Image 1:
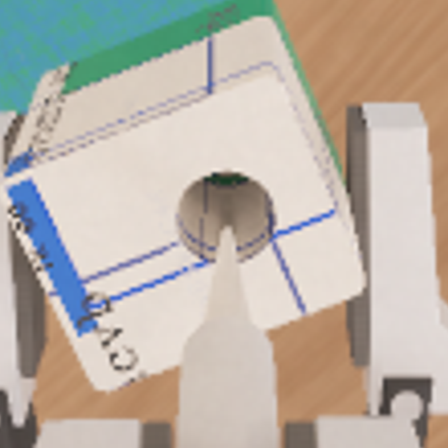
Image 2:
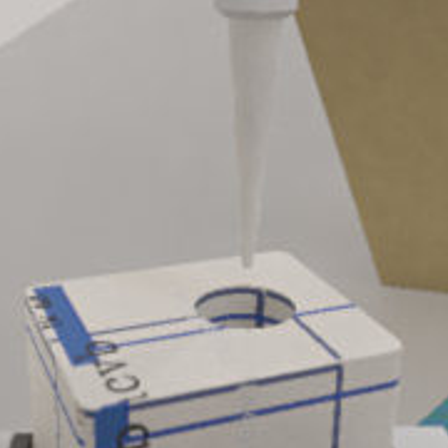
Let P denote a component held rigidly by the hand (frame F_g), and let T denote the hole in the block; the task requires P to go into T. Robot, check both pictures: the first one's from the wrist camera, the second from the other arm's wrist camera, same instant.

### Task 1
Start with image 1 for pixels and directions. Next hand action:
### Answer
It's lined up and straight, so push it straight in.
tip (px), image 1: [227, 232]
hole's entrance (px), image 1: [225, 218]
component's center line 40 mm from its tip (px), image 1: [227, 405]
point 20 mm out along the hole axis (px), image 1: [225, 291]
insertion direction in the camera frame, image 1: [-0.04, -0.28, 0.96]
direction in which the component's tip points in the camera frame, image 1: [-0.04, -0.28, 0.96]
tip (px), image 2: [247, 267]
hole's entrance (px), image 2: [245, 306]
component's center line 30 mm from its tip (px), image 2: [255, 16]
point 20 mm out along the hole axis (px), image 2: [249, 149]
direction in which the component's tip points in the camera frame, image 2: [-0.01, 0.94, 0.34]
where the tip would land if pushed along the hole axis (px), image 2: [246, 304]
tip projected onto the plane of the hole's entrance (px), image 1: [227, 215]
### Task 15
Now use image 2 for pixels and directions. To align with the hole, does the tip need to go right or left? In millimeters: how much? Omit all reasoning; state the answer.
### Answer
left, 0.1 mm
